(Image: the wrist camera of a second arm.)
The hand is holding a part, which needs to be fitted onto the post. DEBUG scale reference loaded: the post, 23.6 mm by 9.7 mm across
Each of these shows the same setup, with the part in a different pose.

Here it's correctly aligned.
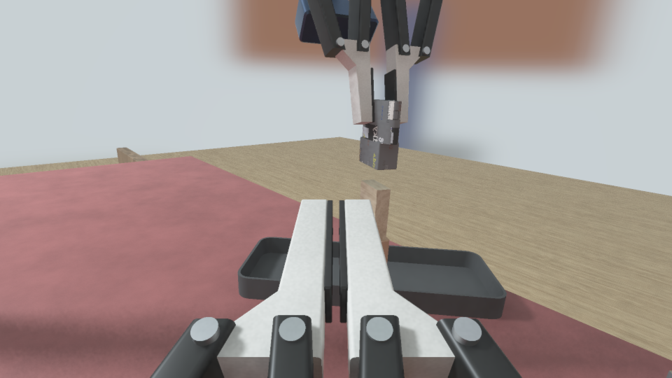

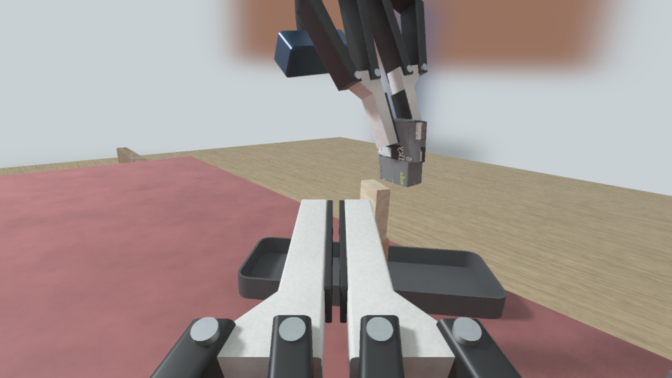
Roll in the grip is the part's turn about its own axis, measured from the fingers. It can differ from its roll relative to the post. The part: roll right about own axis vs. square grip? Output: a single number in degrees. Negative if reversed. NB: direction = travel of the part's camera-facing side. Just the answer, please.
0
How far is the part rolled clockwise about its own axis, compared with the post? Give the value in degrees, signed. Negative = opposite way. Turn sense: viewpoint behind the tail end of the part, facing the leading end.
-15

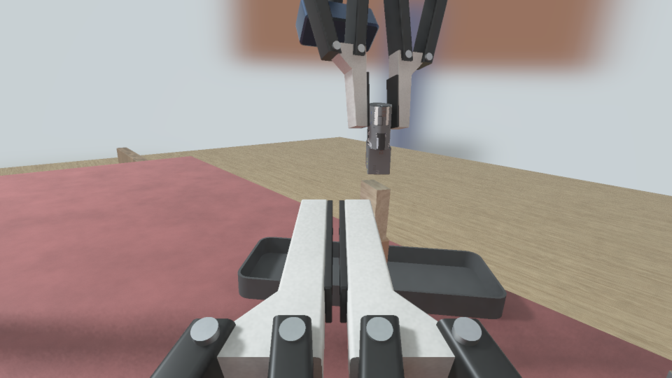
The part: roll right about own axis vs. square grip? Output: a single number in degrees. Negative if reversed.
-23
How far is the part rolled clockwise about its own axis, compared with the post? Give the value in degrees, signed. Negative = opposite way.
23

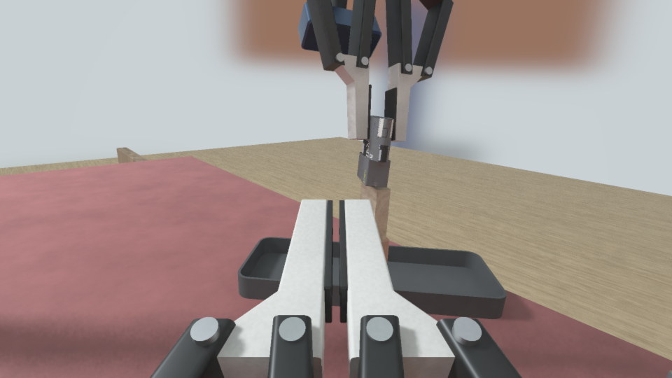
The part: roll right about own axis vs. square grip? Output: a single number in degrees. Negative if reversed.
-13
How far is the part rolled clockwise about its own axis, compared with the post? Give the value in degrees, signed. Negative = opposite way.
13

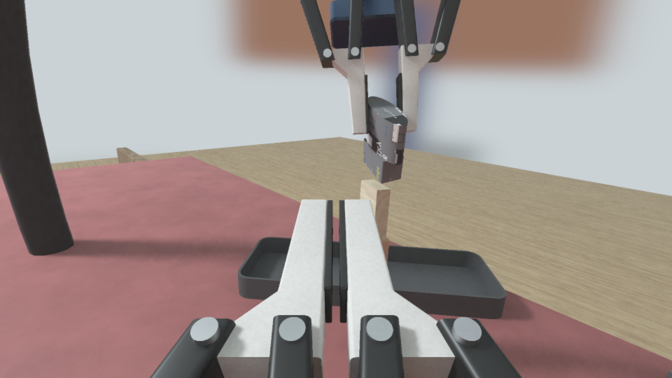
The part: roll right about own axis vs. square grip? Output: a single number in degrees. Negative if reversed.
21
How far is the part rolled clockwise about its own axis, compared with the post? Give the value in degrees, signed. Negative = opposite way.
0

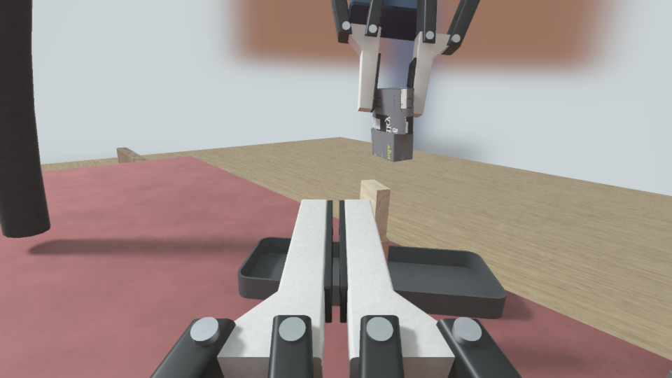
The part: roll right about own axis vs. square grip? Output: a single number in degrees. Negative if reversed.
23
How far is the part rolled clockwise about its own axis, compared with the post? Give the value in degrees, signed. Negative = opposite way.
-2

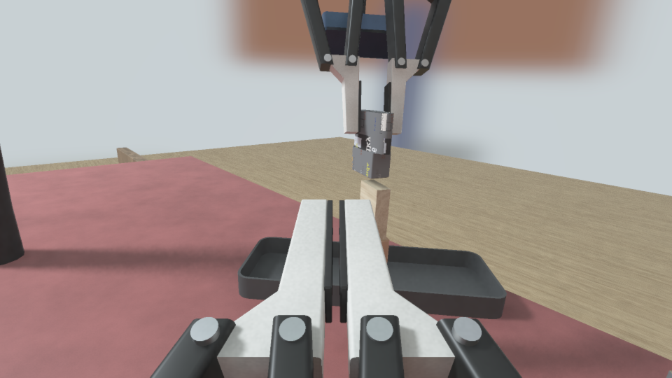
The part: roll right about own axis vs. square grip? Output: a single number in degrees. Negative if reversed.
19
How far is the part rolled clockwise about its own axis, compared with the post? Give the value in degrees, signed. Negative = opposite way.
-4

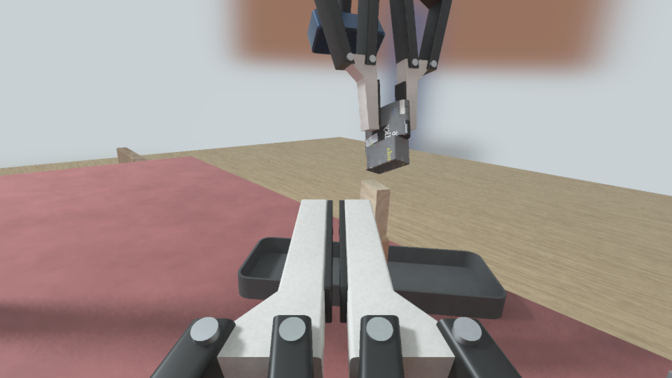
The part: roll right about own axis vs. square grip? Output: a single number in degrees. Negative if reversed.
18
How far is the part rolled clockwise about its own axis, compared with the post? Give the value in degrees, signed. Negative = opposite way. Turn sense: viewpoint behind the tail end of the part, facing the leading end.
-14
